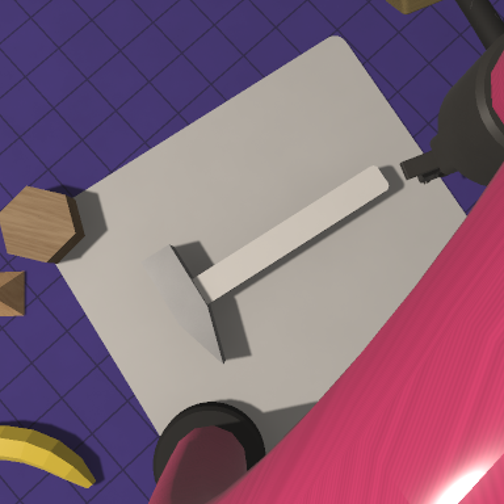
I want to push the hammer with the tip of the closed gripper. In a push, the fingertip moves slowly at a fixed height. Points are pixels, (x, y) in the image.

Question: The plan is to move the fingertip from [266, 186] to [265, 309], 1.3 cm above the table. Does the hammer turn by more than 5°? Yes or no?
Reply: Yes
